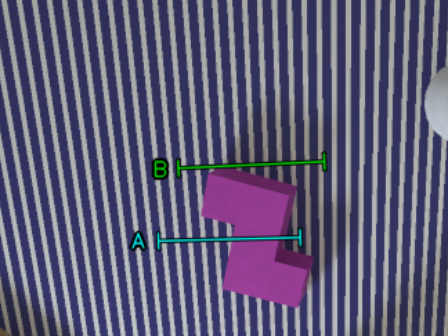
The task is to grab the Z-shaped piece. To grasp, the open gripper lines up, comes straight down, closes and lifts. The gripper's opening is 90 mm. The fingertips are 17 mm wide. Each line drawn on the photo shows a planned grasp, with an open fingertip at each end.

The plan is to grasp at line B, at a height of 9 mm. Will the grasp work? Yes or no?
No
